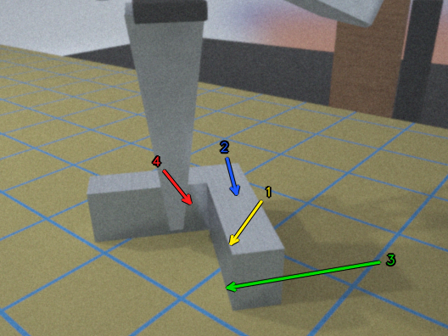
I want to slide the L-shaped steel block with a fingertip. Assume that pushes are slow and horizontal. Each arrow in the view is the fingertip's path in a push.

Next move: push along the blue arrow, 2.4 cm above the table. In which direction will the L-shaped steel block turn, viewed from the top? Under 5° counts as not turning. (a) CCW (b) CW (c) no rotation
b
